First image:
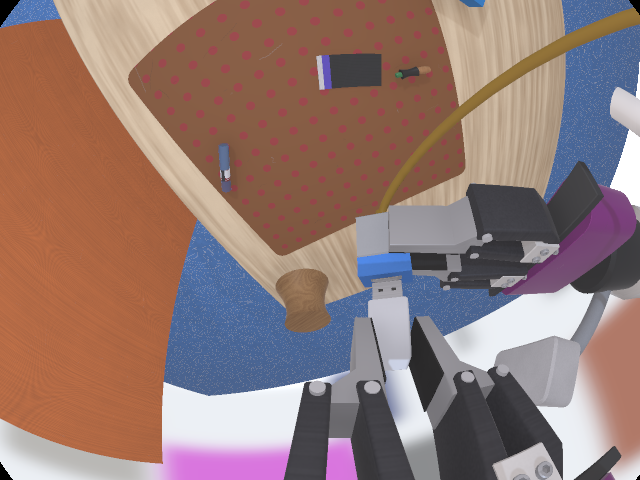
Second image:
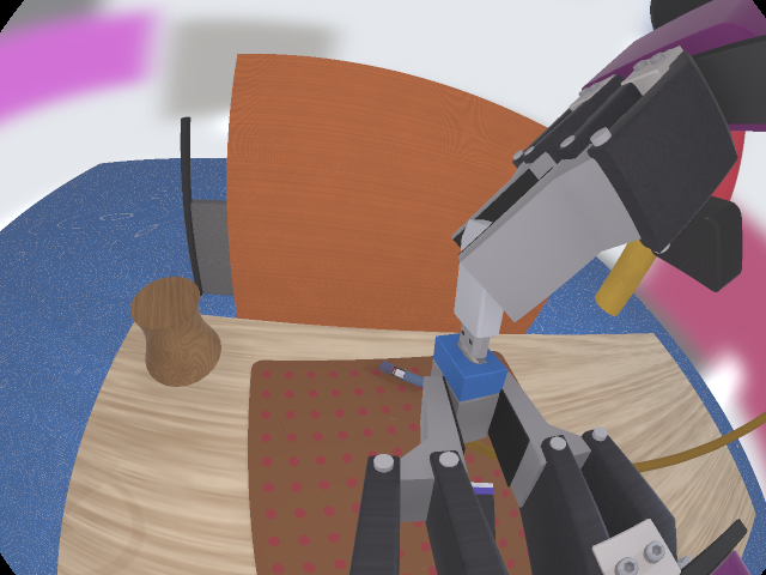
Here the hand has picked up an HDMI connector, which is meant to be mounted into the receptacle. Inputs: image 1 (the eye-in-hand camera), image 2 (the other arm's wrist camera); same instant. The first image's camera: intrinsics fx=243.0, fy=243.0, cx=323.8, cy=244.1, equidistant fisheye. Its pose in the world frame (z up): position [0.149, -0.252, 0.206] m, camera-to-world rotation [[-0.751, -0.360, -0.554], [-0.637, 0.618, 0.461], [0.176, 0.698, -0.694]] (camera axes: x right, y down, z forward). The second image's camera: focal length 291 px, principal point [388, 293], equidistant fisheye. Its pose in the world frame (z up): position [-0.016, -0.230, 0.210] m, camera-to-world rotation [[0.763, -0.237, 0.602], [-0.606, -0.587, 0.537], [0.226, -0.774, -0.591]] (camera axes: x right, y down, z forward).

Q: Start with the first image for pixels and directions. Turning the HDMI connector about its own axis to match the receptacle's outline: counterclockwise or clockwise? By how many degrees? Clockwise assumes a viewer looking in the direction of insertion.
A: counterclockwise, 1.1°

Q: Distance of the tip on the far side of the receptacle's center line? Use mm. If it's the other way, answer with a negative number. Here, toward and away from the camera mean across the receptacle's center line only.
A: 0
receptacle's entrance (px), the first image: [386, 279]
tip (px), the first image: [387, 282]
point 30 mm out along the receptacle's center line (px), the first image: [390, 341]
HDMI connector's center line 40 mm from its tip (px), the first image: [390, 367]
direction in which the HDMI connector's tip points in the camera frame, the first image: [0.04, -0.86, 0.51]
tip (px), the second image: [470, 347]
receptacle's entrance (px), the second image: [469, 351]
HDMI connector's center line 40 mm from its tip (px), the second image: [487, 228]
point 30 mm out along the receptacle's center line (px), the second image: [483, 266]
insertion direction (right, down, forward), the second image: [-0.02, 0.92, 0.39]
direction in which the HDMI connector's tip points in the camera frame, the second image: [-0.02, 0.92, 0.39]
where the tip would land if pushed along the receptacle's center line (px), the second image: [470, 351]
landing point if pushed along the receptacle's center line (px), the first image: [386, 279]
